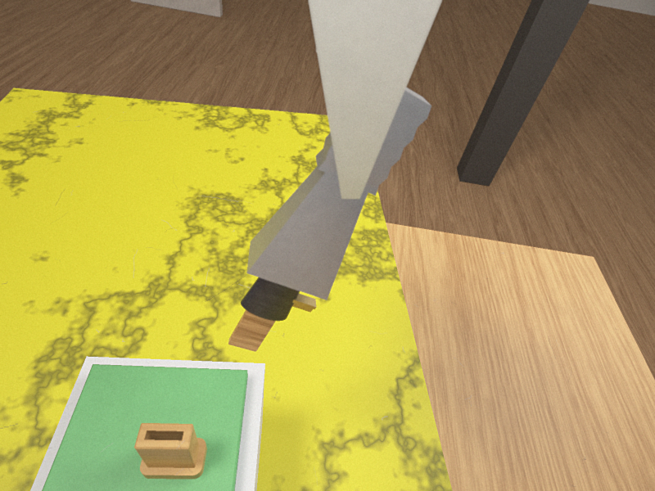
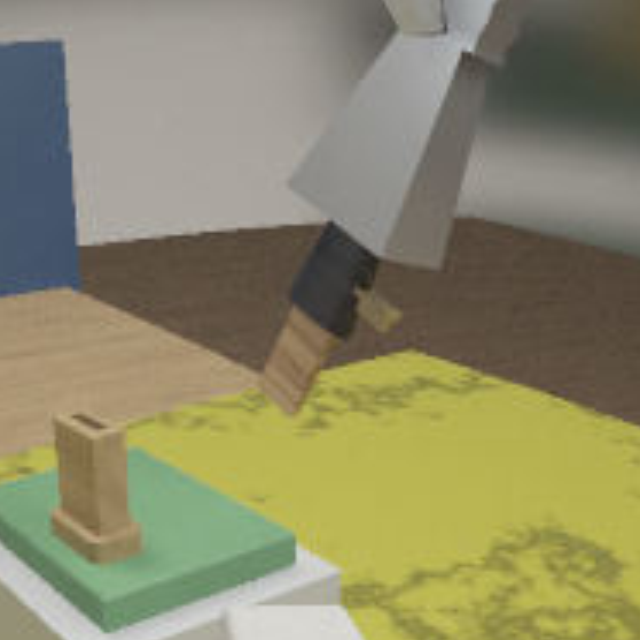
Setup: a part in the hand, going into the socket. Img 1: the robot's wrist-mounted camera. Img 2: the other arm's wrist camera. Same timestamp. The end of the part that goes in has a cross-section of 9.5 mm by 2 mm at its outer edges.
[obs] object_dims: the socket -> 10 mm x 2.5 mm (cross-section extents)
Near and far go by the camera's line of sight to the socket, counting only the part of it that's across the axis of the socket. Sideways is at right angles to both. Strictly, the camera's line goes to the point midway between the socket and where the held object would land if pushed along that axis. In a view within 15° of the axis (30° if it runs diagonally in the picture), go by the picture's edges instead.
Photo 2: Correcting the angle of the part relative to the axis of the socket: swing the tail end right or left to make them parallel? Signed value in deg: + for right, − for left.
-22
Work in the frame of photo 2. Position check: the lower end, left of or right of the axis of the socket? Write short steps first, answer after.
Lower end at [276, 401], socket at [88, 421]
Gap along the axis ≈ 2.8 mm
Pushed straight in, it lands at [276, 417]
Its miss has a component of 189.0 px right
Scale that way ≈ 5.83 px/mm
Offset = 189.0 / 5.83 = 32.4 mm
Answer: right
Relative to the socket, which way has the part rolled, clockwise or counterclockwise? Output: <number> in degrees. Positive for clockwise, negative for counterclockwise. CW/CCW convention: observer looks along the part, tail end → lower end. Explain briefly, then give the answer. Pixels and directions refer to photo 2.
Across its lower end, its midline runs from [261, 386] to [291, 417]
Matched to the socket, that would run from [261, 386] to [291, 417]
So it's rolled about 0°
Answer: 0
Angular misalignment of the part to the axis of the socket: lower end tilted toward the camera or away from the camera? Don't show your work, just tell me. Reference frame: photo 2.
away
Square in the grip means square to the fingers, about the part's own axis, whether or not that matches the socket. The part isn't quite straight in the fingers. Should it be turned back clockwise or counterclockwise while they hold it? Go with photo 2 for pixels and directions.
It should be turned back counterclockwise, 4 degrees.
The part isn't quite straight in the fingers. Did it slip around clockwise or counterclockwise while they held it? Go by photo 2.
It slipped around clockwise, 4 degrees.
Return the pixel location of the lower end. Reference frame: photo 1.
[242, 345]
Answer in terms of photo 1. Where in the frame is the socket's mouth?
[164, 435]
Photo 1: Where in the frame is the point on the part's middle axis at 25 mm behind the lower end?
[274, 293]
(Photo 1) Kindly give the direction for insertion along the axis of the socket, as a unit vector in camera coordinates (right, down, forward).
[-0.13, 0.68, 0.72]
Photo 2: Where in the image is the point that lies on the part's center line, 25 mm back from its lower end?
[337, 276]
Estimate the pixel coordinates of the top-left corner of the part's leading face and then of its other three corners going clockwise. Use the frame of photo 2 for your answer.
[257, 386], [265, 386], [295, 417], [287, 417]
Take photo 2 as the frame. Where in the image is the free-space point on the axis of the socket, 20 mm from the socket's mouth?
[80, 308]
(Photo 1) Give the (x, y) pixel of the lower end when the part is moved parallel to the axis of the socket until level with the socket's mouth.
[242, 350]
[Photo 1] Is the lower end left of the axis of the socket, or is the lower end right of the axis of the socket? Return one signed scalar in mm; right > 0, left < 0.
26.2
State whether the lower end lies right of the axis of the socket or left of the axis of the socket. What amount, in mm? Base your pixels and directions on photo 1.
right, 26.2 mm
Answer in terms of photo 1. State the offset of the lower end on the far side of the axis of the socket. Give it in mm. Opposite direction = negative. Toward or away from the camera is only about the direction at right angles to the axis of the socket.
19.1
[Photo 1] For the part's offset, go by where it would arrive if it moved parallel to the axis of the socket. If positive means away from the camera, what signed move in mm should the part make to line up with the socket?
-19.1 mm
